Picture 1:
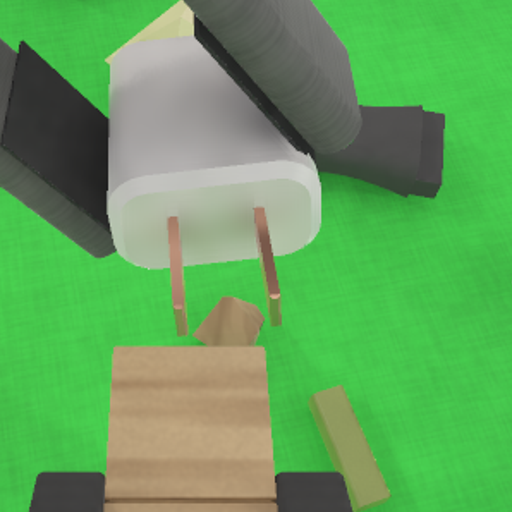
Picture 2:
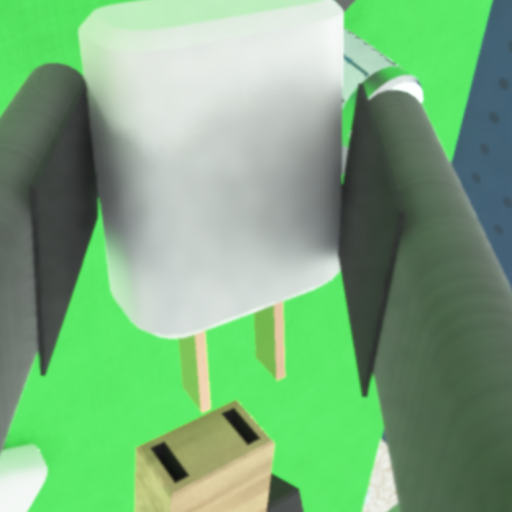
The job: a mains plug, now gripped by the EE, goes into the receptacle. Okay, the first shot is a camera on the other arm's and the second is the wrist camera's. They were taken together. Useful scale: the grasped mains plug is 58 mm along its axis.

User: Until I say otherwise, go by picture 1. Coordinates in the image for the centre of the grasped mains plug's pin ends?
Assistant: (228, 317)
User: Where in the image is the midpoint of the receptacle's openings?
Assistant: (188, 366)
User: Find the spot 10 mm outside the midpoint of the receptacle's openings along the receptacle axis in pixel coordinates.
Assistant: (188, 299)
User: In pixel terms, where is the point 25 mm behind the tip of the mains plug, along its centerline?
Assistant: (212, 193)
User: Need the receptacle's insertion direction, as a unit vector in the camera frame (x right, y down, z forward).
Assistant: [0.00, 0.73, -0.68]
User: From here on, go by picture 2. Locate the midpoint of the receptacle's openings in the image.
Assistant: (206, 443)
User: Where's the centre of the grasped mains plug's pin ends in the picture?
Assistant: (234, 384)
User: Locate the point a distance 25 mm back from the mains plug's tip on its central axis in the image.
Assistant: (225, 239)
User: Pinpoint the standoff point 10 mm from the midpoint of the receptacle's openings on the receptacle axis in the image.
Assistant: (209, 393)
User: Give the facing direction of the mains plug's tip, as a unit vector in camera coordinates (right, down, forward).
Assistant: [0.04, 0.93, 0.37]
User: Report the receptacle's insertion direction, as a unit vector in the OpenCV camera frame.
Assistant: [-0.08, 0.90, 0.44]
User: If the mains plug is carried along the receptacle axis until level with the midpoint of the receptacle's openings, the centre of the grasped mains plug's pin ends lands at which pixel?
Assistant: (230, 422)
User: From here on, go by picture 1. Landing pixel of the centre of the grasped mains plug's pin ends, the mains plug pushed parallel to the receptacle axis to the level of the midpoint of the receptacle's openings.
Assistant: (230, 371)
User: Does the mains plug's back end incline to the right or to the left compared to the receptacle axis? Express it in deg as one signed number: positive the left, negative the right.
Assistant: +3
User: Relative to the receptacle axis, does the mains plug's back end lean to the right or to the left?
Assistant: Left
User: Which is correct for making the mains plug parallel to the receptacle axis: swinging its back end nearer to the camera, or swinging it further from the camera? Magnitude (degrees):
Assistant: Nearer, 7°
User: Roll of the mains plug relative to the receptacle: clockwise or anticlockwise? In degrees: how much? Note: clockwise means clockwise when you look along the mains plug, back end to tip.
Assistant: Clockwise, 6°
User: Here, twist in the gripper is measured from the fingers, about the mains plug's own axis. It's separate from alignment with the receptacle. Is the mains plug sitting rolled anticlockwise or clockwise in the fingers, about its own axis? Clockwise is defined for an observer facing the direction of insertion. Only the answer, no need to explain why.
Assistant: Anticlockwise
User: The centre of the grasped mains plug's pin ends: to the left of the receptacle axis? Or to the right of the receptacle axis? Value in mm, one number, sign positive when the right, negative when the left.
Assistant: +5.3
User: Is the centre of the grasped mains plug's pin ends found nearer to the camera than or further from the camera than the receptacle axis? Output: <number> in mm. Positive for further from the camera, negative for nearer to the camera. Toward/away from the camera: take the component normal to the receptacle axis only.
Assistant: +1.5
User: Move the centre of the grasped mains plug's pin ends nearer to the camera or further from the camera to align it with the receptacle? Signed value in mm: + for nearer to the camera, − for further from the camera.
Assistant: +1.5
